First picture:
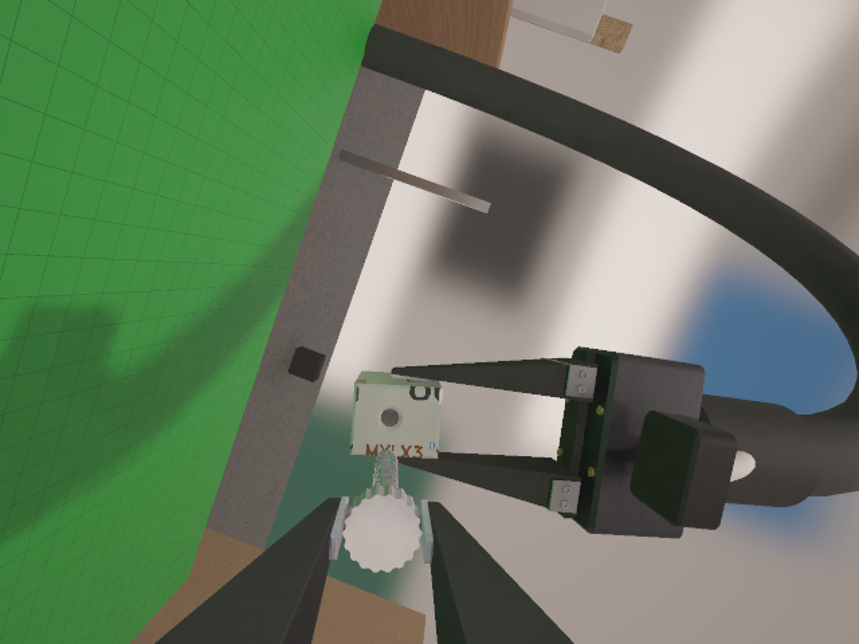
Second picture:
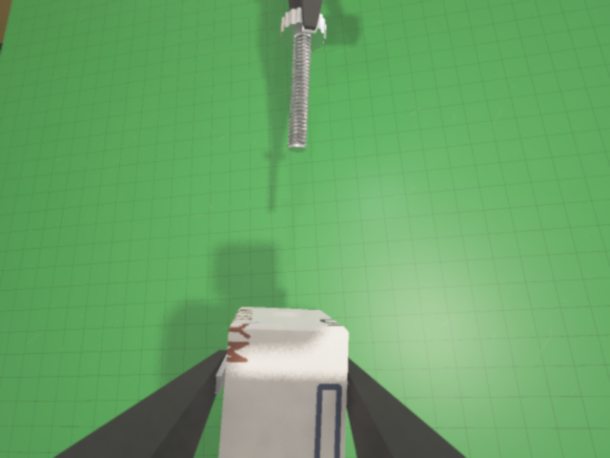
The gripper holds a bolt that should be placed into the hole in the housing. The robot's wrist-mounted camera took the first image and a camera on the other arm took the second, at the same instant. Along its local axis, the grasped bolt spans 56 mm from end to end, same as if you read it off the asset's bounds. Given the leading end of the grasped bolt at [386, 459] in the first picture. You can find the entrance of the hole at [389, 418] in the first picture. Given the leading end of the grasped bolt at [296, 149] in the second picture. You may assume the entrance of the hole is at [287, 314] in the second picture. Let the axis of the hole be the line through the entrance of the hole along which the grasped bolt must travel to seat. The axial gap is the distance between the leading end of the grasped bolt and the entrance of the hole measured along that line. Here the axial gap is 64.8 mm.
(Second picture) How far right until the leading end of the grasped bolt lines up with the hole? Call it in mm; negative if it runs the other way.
0

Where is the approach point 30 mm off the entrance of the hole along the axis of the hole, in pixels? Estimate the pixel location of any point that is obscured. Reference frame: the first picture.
[388, 434]

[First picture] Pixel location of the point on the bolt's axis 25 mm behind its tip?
[385, 485]

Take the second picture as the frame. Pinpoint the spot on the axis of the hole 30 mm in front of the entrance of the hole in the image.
[292, 234]

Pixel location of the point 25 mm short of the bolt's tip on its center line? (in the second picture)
[299, 91]

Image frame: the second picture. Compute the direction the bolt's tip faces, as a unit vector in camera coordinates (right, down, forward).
[-0.05, 0.99, -0.14]

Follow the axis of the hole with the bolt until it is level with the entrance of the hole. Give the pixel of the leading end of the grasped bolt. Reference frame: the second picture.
[287, 314]

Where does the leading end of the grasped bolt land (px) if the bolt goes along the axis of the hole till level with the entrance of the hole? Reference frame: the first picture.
[389, 418]
